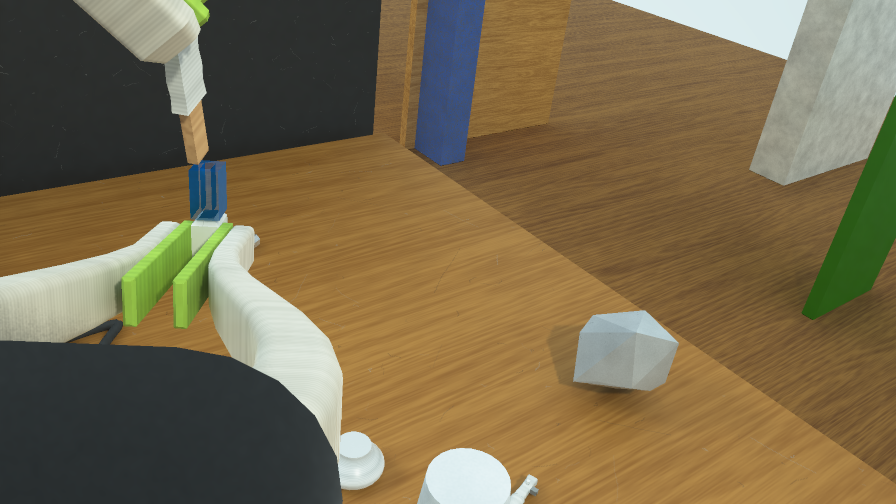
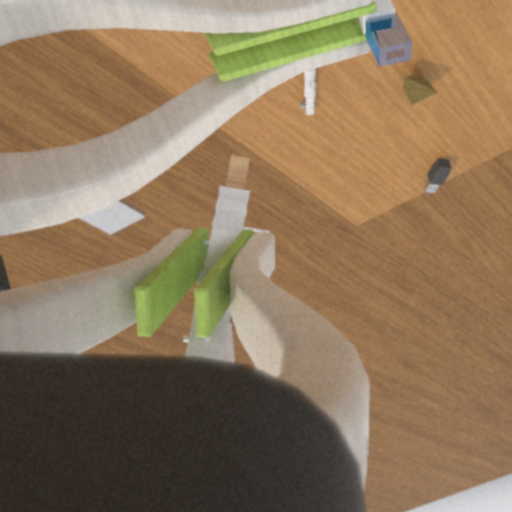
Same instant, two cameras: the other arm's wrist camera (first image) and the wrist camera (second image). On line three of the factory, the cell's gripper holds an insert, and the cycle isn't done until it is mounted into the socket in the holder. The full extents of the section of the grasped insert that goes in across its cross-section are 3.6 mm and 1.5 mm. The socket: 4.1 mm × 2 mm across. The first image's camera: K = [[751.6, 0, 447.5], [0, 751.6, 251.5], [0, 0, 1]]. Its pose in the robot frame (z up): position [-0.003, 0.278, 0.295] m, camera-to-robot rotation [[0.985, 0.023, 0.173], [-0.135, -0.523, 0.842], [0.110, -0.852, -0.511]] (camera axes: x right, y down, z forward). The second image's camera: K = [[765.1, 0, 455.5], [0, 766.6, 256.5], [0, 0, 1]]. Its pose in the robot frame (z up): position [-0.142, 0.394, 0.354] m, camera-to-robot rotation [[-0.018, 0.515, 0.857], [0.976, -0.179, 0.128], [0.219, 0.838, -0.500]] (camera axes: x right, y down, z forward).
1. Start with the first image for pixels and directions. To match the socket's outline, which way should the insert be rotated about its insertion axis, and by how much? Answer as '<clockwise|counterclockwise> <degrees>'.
counterclockwise 11.8
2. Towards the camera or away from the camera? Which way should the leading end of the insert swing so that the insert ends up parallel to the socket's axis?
towards
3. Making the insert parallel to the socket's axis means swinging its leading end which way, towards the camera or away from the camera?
towards
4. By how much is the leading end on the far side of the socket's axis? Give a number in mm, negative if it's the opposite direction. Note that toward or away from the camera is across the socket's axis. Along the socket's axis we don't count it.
-38.2
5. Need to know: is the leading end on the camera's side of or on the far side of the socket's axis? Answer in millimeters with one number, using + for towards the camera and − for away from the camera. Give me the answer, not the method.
38.2
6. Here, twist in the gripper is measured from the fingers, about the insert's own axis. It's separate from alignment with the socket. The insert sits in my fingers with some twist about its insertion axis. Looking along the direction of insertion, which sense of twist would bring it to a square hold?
Counterclockwise
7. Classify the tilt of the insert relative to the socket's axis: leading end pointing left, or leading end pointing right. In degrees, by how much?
5.6° right
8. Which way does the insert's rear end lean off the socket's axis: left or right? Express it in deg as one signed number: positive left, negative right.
5.6
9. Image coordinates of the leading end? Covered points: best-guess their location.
[198, 156]
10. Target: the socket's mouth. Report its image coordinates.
[207, 165]
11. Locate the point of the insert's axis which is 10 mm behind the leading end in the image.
[187, 92]
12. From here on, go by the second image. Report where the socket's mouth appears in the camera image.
[395, 54]
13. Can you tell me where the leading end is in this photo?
[240, 158]
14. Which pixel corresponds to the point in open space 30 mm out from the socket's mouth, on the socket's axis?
[447, 156]
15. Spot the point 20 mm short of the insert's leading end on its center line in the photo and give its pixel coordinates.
[225, 240]
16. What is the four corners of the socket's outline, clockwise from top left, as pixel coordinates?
[386, 52], [404, 48], [404, 55], [386, 59]
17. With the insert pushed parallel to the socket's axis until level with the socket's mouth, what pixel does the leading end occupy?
[226, 116]
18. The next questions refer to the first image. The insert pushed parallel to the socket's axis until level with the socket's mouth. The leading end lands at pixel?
[201, 239]
